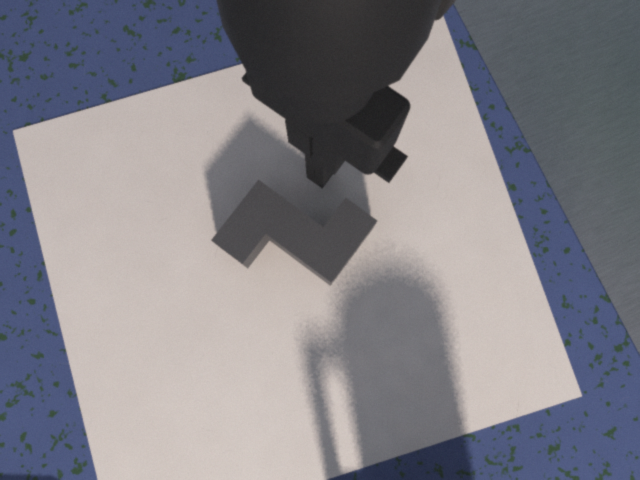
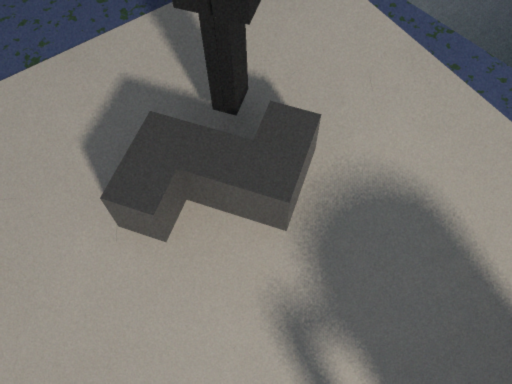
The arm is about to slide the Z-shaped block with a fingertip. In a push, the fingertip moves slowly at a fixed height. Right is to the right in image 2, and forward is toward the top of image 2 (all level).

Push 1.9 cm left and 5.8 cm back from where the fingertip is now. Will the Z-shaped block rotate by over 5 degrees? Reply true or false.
true
